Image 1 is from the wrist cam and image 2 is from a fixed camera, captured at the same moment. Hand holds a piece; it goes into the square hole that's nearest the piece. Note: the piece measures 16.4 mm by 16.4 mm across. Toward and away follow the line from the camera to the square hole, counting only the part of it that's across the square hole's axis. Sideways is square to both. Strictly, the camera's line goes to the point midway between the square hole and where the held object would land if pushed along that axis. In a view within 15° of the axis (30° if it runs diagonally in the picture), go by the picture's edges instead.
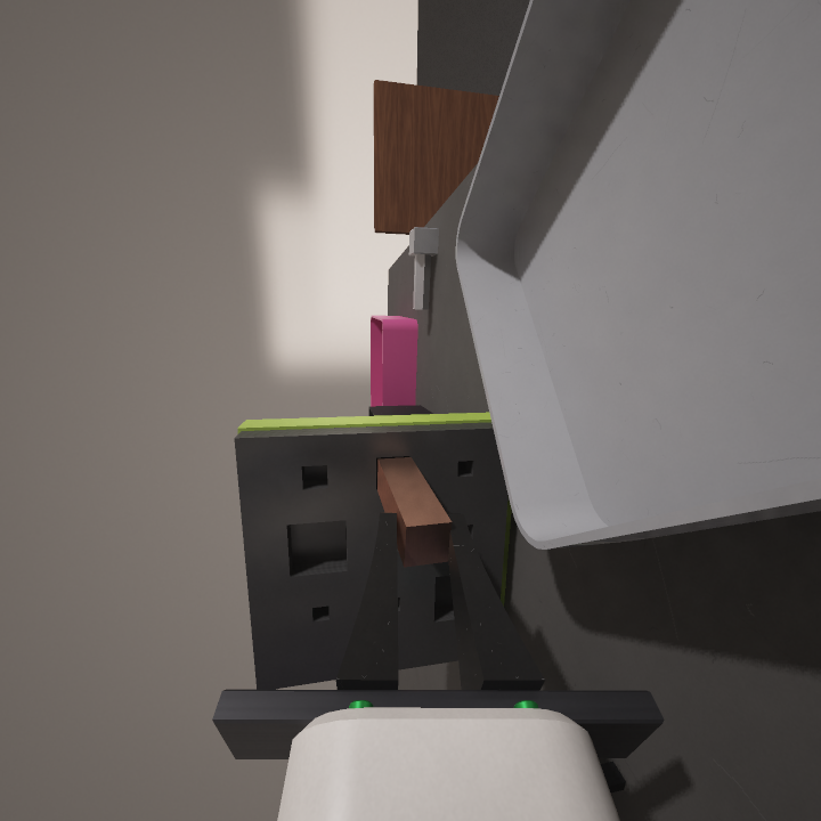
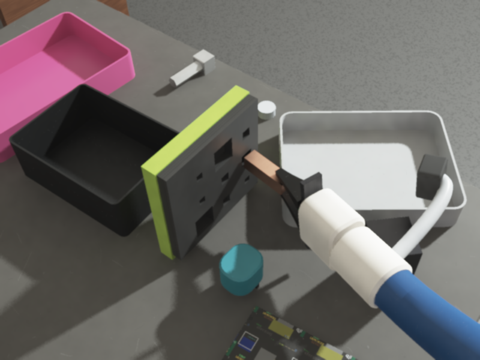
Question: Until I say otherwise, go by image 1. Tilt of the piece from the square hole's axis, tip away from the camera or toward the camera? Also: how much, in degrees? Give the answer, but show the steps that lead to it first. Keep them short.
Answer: If it were straight, the piece would be seen about 23° from end-on
It's seen about 30° from end-on
Its back end leans 30 - 23 = 7° away from the camera, so its tip points toward the camera
Final answer: toward, 7°
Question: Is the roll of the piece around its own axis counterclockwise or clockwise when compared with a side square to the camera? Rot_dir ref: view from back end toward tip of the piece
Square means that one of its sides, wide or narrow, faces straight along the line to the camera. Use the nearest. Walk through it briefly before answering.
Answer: Across its tip, its midline runs from (377, 474) to (410, 472)
Square to the camera, that would run from (378, 480) to (409, 466)
So it's rolled about 25° clockwise
Final answer: clockwise
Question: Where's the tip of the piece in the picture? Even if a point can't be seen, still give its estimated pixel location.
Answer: (394, 473)
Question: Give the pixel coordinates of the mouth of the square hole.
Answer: (393, 473)
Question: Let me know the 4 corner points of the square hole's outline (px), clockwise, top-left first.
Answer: (376, 457), (409, 456), (409, 487), (376, 489)
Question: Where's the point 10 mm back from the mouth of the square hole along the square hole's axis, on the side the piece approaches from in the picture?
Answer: (396, 480)
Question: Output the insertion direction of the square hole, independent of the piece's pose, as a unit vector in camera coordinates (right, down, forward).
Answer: [-0.18, -0.20, 0.96]
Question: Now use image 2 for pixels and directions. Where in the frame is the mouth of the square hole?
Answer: (246, 157)
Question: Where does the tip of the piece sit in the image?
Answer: (248, 158)
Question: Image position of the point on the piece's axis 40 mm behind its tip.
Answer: (276, 178)
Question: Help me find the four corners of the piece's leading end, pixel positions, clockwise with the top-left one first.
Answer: (244, 157), (254, 149), (253, 159), (243, 167)
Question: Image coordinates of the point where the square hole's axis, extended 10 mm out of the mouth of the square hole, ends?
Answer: (253, 161)
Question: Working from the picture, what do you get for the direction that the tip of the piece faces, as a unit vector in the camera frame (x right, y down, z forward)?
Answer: [-0.73, -0.55, 0.40]
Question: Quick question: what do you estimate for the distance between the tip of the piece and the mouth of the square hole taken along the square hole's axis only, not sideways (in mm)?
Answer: 2.7 mm
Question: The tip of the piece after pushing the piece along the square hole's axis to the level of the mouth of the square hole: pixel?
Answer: (247, 157)
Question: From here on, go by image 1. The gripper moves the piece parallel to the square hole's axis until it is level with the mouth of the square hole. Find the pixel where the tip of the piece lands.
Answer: (393, 471)
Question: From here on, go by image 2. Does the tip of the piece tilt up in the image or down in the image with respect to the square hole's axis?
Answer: up
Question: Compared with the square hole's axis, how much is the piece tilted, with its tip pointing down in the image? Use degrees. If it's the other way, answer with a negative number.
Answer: -6
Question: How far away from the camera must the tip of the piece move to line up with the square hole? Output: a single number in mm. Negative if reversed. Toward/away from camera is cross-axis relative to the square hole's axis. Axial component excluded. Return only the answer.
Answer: -0.6
